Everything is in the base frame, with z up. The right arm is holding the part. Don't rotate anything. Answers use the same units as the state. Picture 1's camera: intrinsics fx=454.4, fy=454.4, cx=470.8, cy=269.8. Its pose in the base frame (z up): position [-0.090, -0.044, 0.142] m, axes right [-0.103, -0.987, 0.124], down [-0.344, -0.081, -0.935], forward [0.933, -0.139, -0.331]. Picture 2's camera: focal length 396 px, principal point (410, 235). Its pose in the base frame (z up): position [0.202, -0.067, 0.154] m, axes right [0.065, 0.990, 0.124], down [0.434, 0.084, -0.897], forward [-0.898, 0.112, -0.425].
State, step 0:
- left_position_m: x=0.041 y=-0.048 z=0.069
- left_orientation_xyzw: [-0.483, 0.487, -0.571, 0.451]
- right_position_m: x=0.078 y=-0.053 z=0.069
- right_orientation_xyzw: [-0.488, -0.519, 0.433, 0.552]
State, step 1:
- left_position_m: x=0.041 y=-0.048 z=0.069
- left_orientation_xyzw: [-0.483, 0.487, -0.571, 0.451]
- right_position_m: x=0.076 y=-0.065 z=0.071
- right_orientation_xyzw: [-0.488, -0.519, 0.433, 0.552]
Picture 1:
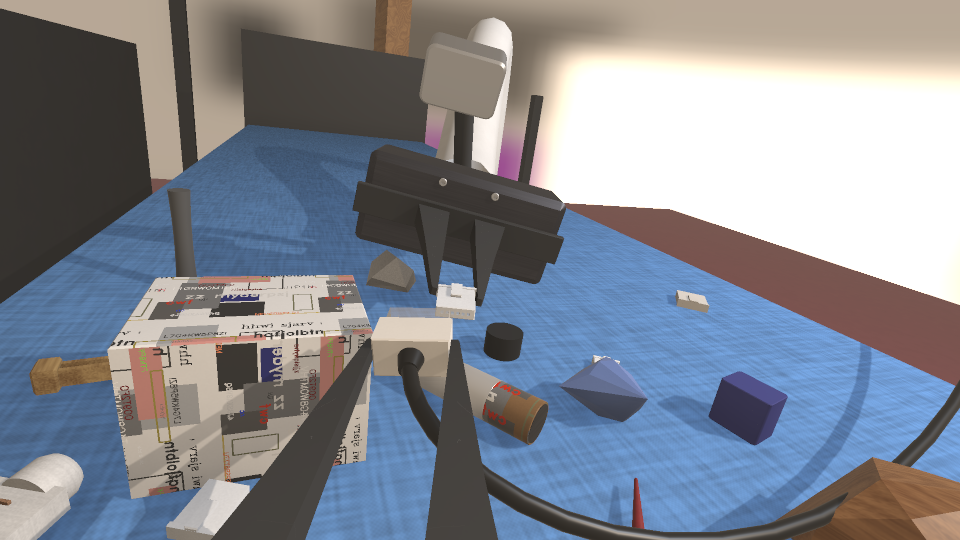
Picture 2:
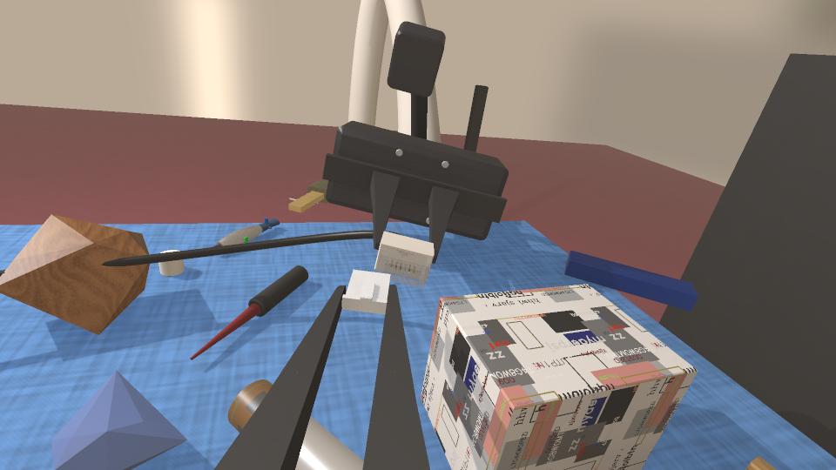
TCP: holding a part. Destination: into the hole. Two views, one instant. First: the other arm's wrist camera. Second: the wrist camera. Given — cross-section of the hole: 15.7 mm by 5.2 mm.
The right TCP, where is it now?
x=0.076 y=-0.065 z=0.071

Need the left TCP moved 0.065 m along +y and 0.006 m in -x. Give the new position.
x=0.035 y=0.017 z=0.069
